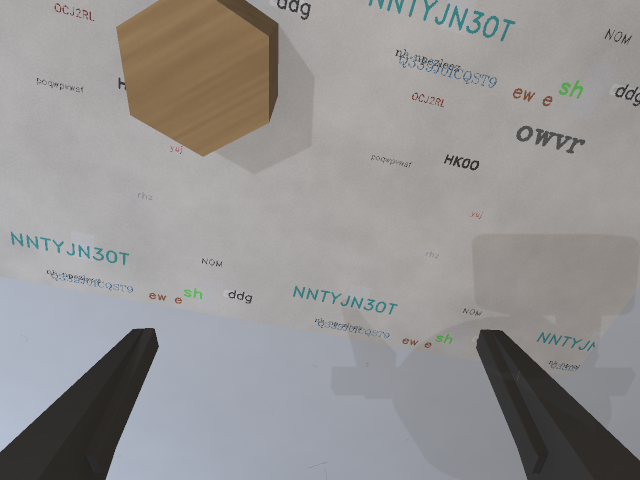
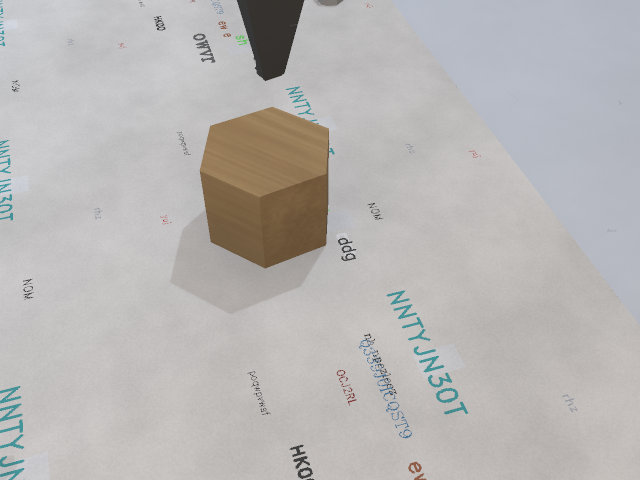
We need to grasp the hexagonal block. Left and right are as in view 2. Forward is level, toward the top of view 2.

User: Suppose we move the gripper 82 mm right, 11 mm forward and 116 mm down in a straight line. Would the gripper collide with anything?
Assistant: No.
